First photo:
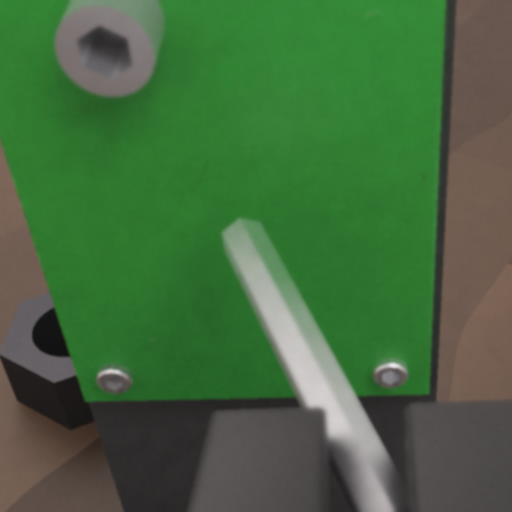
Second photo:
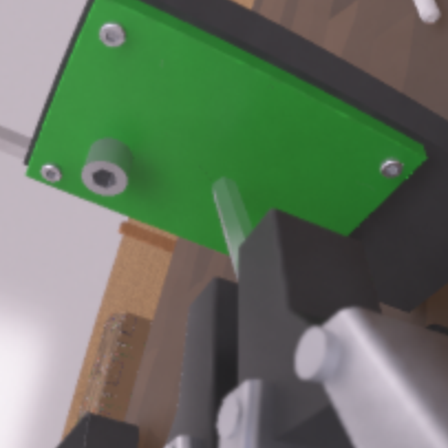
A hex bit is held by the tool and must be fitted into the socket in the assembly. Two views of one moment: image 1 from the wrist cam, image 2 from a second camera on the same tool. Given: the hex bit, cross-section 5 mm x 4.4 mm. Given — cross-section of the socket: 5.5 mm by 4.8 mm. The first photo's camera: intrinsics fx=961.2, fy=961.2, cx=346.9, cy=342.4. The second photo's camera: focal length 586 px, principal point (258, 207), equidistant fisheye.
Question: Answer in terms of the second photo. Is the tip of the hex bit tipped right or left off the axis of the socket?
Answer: left
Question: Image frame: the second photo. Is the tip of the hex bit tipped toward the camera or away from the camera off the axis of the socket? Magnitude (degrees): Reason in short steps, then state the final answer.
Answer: Tip at (224, 187)
20 mm back along its center line: (240, 238)
If it were straight, that would be at (218, 268)
The difference has a component of 27.3 px toward the camera
At about 3.88 px/mm, that's 27.3 / 3.88 = 7.0 mm
Its rear end leans asin(7.0 / 20) = 20° that way, so its tip points away from the camera
So: away, 20°
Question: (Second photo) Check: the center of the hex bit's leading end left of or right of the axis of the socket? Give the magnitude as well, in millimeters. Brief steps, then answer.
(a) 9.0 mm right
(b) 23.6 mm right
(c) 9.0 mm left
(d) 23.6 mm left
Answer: Tip at (224, 187), socket at (104, 178)
Gap along the axis ≈ 0.9 mm
Pushed straight in, it lands at (224, 184)
Its miss has a component of 119.5 px right
Scale that way ≈ 5.06 px/mm
Offset = 119.5 / 5.06 = 23.6 mm
So: b
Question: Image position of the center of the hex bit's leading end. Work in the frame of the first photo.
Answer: (241, 234)
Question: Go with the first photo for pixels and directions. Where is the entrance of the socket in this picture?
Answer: (105, 52)
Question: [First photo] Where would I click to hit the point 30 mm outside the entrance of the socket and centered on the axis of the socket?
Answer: (30, 250)
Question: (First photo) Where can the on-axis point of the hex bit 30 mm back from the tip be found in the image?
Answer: (341, 427)
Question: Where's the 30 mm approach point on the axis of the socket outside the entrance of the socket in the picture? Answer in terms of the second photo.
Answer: (70, 302)
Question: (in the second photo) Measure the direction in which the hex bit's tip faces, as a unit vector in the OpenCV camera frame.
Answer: [-0.19, -0.45, 0.88]
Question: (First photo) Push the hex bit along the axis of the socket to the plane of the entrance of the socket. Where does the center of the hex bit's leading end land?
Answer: (242, 230)
